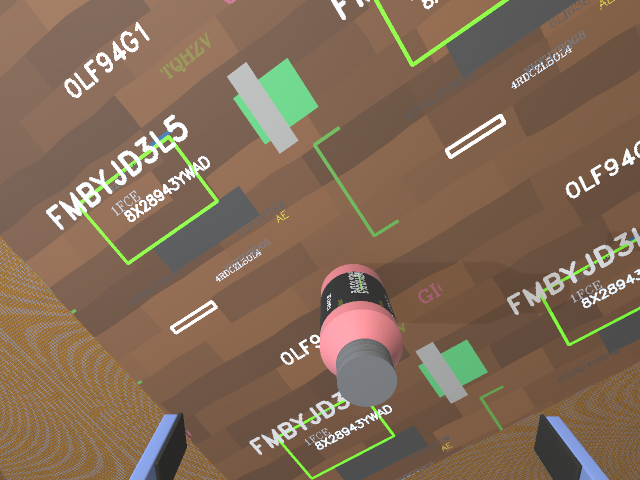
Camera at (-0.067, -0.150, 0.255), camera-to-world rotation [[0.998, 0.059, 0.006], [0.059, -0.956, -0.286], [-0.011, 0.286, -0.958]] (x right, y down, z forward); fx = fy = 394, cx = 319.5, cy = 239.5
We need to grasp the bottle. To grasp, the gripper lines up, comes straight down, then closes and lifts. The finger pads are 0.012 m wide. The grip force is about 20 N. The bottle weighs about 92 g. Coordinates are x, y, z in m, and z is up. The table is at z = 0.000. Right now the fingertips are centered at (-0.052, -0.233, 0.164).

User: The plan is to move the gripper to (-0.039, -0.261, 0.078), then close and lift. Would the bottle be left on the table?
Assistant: No.

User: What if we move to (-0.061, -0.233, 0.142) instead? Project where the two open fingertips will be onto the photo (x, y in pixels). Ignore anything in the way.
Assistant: (180, 379) and (474, 380)

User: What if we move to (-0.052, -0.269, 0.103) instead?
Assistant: (233, 395) and (449, 396)

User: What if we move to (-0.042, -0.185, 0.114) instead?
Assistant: (253, 224) and (521, 224)

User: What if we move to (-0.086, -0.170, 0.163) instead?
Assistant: (34, 204) and (449, 204)
